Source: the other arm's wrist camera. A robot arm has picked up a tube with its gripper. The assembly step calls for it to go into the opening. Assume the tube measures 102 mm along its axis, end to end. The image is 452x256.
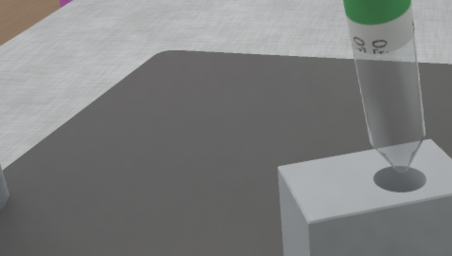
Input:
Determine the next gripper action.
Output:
Tilt the tube's tail end 7° right and 18° to the far side, pivoting on its tip. Shift the tube 0.6 mm left and 13.1 mm to the far side. Then slide it straight in.
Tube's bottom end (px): (401, 167)
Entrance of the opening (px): (399, 178)
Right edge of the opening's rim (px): (426, 179)
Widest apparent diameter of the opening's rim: 53 px
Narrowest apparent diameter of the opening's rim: 26 px
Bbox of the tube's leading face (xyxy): [395, 163, 408, 172]
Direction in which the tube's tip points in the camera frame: [0.24, 0.67, 0.70]
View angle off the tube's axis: 43°
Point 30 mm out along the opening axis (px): (402, 95)
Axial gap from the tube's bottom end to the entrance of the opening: 11.6 mm
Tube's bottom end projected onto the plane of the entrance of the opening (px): (400, 200)
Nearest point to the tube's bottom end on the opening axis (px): (400, 147)
